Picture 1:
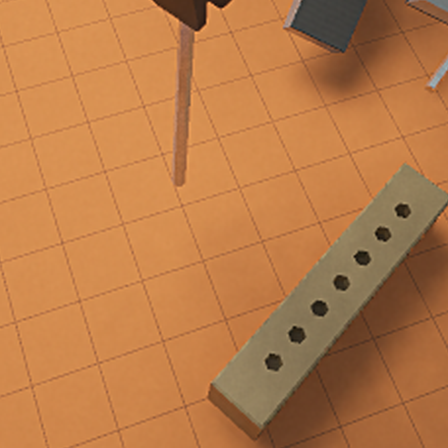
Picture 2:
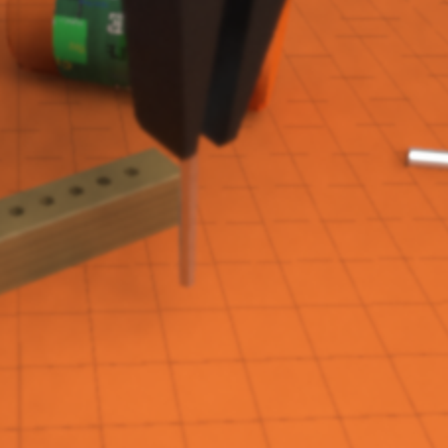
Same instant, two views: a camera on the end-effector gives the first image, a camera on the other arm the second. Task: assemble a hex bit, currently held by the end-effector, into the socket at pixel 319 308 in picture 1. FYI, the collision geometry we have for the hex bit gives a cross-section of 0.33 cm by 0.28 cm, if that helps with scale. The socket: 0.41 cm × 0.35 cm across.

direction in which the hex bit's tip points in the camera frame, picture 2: [0.09, 0.59, 0.80]
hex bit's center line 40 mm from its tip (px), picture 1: (186, 38)
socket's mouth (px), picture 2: (75, 191)
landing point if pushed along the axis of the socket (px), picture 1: (178, 190)
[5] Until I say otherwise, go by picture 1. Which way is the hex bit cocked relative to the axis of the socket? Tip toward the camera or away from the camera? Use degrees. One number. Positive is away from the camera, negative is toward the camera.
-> -19
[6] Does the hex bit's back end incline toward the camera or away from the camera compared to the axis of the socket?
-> away
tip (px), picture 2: (186, 281)
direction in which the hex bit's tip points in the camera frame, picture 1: [-0.05, 0.73, 0.68]
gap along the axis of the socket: 4.0 mm
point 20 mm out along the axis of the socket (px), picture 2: (77, 118)
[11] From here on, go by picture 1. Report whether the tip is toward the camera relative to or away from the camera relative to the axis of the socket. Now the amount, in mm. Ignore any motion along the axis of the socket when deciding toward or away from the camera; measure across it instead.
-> away, 19.9 mm
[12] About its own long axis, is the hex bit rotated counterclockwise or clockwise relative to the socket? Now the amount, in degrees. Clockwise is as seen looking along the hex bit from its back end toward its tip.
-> Hard to tell from this view: probably between 3° clockwise and 30° counterclockwise. I'd look again from closer, or from another side.
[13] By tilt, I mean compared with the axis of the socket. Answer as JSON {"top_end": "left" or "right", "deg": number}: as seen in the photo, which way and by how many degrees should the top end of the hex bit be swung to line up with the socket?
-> {"top_end": "right", "deg": 3}
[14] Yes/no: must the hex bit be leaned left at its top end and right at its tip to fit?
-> no
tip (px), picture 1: (178, 182)
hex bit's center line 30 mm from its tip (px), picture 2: (188, 193)
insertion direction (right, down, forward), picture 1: [-0.03, 0.47, 0.88]
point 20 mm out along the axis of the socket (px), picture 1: (336, 277)
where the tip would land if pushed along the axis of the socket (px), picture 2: (184, 296)
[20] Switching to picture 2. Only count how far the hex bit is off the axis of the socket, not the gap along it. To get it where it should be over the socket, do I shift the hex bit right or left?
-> left
